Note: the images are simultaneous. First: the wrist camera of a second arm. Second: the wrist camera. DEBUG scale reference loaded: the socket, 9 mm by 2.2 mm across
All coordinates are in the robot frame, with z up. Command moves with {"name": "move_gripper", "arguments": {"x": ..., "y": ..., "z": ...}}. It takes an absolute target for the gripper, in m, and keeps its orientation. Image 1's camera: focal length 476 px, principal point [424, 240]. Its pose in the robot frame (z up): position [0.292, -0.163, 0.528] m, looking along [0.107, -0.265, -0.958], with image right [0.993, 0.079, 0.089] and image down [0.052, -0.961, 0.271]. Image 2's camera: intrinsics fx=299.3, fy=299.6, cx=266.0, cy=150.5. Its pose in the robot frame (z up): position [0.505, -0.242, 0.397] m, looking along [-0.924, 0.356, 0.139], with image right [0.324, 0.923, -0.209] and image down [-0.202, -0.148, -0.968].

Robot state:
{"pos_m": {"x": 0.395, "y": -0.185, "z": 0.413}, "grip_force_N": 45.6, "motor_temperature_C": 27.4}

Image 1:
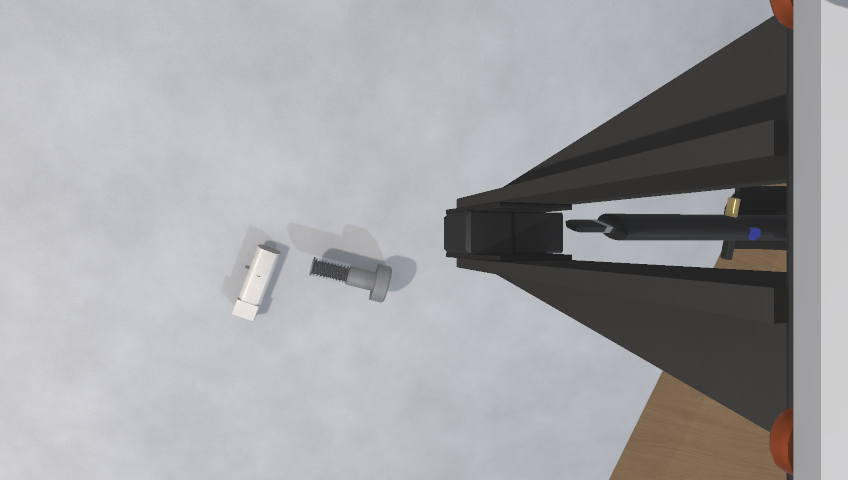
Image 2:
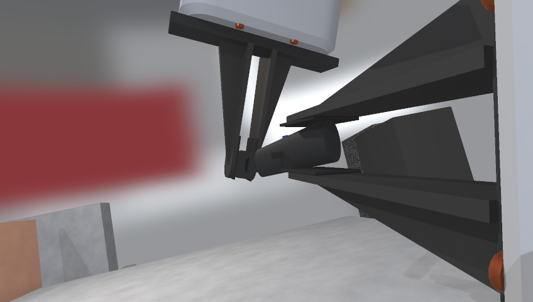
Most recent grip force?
45.6 N

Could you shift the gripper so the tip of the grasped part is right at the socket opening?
{"name": "move_gripper", "arguments": {"x": 0.388, "y": -0.187, "z": 0.415}}
